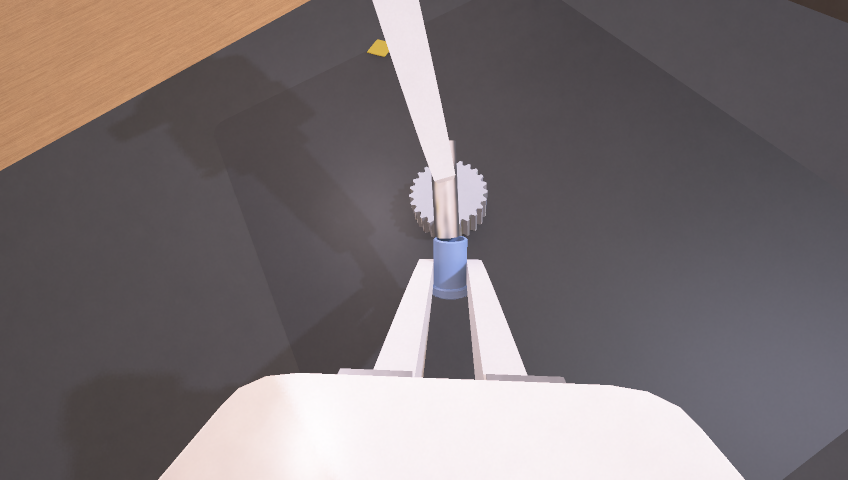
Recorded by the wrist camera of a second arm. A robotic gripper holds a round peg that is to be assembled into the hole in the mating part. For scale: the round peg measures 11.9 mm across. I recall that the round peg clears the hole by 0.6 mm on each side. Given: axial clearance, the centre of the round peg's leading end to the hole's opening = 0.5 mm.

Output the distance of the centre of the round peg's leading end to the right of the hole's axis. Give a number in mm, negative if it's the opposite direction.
-2

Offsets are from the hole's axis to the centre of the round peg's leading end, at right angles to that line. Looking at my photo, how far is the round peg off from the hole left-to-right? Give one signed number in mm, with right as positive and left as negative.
-2 mm

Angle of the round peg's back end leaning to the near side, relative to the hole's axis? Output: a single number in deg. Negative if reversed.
0

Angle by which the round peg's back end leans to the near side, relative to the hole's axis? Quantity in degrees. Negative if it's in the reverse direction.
0

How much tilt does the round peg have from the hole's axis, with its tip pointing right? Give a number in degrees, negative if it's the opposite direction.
3

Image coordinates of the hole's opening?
(450, 238)

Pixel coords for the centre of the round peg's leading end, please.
(447, 235)

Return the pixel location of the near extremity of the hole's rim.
(450, 241)

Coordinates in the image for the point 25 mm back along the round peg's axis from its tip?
(444, 183)

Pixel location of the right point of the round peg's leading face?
(459, 235)

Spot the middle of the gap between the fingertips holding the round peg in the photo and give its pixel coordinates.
(446, 179)

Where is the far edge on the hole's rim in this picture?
(450, 235)

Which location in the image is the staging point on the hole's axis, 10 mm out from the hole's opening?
(450, 217)

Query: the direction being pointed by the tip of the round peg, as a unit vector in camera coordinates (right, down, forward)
[0.06, 0.97, 0.23]

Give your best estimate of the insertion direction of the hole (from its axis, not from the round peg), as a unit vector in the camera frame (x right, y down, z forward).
[0.01, 0.97, 0.24]

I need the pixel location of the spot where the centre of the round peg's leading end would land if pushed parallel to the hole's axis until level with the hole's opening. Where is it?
(447, 236)

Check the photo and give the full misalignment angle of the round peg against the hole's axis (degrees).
3 deg
